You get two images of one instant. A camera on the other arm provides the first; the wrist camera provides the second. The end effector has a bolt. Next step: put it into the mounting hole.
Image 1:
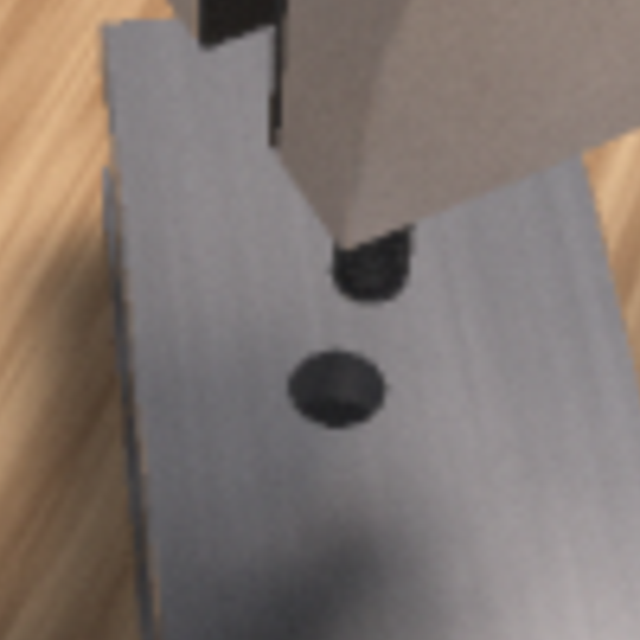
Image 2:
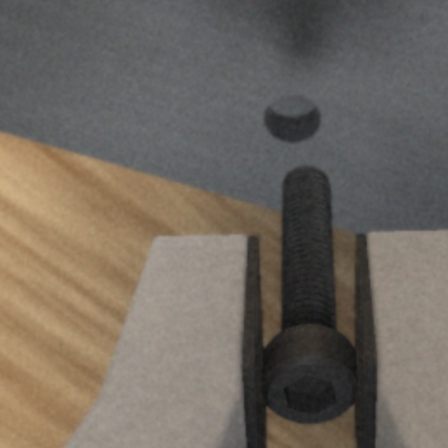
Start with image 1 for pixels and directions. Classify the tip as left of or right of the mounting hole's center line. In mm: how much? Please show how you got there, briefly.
Tip at (369, 275), mounting hole at (337, 388)
Gap along the axis ≈ 13.1 mm
Pushed straight in, it lands at (356, 399)
Its miss has a component of 20.4 px right
Scale that way ≈ 15.24 px/mm
Offset = 20.4 / 15.24 = 1.3 mm
So: right, 1.3 mm
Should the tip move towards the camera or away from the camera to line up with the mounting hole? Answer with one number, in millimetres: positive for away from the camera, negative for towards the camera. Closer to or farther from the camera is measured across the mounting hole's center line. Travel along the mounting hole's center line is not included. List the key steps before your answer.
Image 1: tip at (369, 275), mounting hole at (337, 388)
Image 2: tip at (306, 183), mounting hole at (292, 119)
Let g be the gap along the axis, d the offset away from image 1's camera, and s the offset to the right in image 1
s ≈ 1.3 mm
In image 1 it looks 7.2 mm out along the axis: 0.6 g + 0.8 d = 7.2
In image 2 it looks 6.6 mm out along the axis: 0.55 g - 0.44 d - 0.71 s = 6.6
Solving: g = 13.0 mm, d = -0.8 mm
So: 0.8
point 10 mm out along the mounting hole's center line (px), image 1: (346, 294)
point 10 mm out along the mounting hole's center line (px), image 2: (292, 171)
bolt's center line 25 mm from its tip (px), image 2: (309, 367)
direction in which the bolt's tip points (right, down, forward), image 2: [-0.02, -0.50, 0.87]
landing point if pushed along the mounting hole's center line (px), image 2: (304, 113)
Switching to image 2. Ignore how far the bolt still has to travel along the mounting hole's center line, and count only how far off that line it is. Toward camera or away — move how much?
0.7 mm away from the camera.
